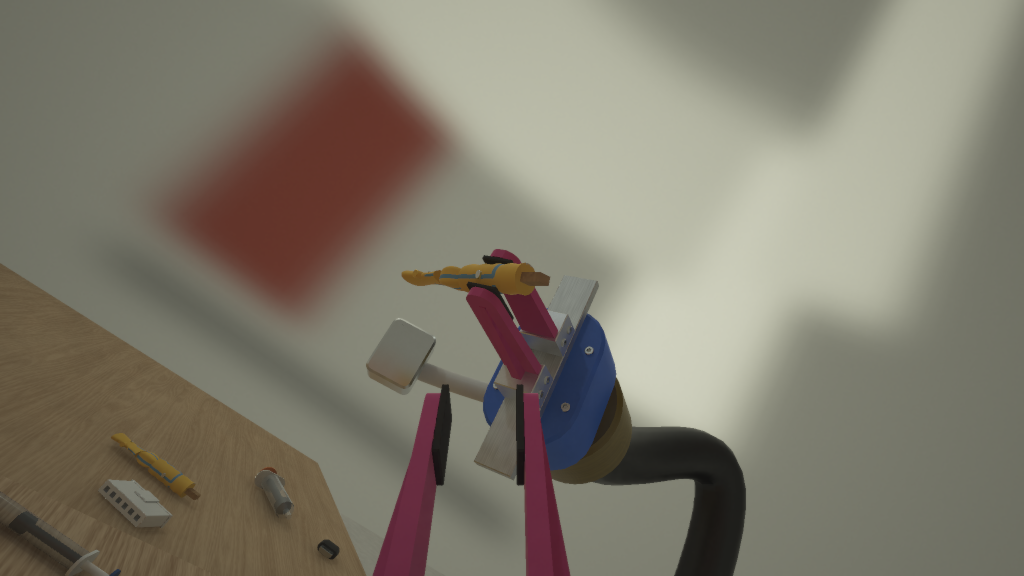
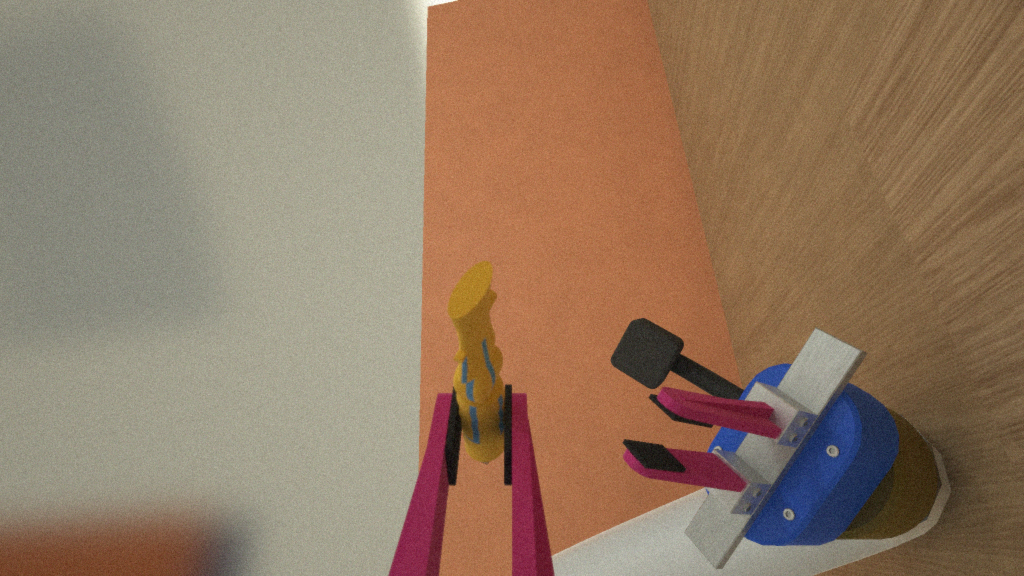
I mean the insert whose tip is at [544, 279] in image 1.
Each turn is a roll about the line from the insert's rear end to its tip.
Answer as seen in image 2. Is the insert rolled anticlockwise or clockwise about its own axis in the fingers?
clockwise
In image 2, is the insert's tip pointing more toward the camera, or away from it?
away
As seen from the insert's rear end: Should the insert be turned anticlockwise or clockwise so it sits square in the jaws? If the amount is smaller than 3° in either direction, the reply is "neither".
anticlockwise
